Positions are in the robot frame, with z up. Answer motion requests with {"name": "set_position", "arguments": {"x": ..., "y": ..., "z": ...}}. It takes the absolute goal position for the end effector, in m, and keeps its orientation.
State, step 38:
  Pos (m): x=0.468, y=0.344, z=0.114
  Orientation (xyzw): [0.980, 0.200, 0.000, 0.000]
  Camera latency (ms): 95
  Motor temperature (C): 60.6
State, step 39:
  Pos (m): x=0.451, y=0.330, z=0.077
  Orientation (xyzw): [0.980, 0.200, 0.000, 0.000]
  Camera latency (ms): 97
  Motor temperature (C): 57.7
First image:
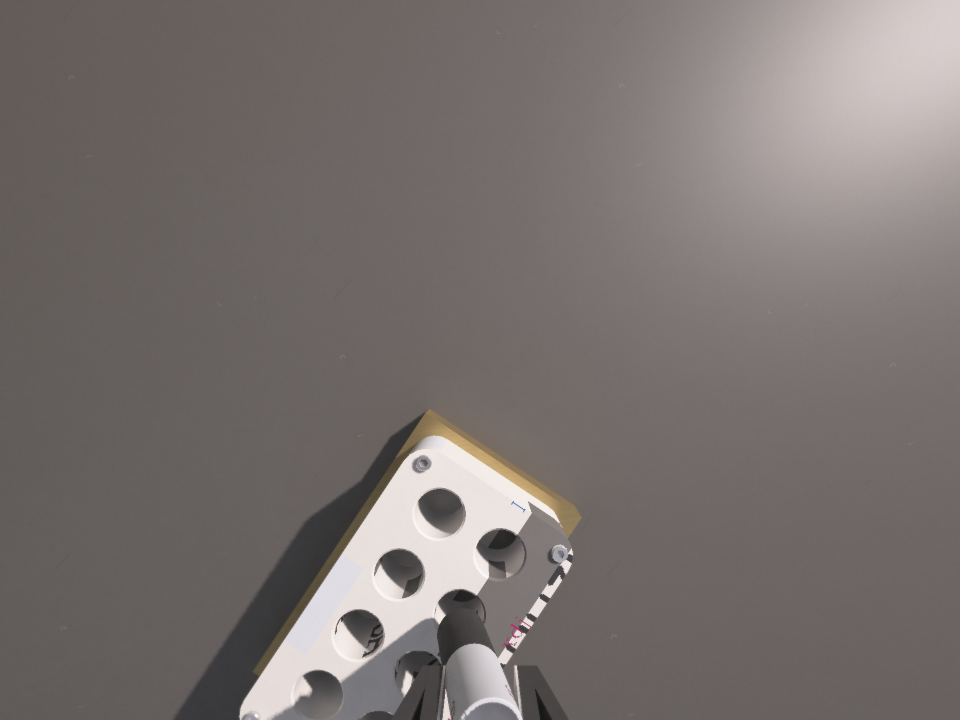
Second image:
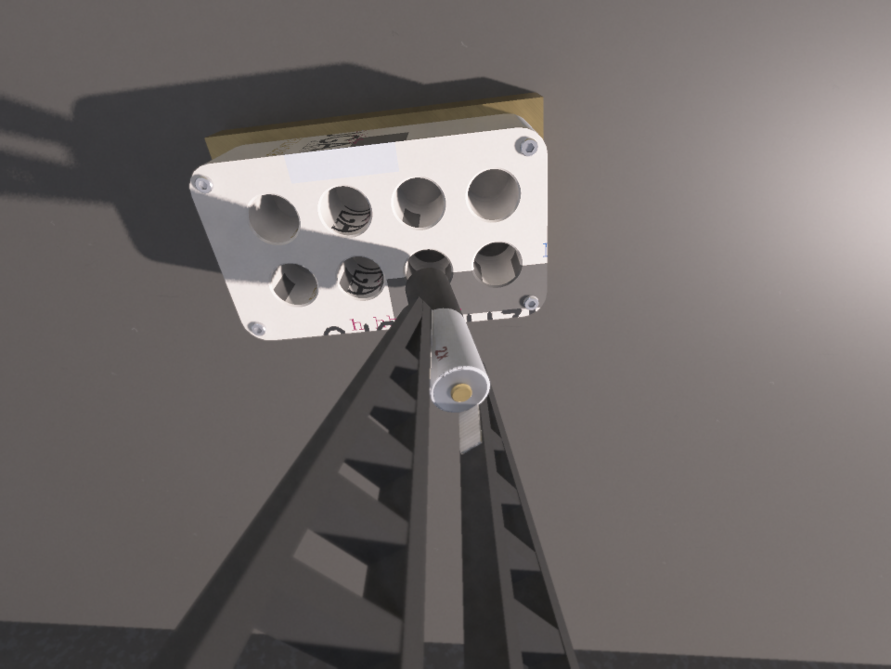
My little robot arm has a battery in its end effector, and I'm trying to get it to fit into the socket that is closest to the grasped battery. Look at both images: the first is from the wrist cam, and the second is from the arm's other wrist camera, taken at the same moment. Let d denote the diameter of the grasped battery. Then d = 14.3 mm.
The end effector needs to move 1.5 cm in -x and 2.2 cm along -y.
{"name": "set_position", "arguments": {"x": 0.436, "y": 0.308, "z": 0.077}}
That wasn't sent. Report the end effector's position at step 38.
x=0.468, y=0.344, z=0.114
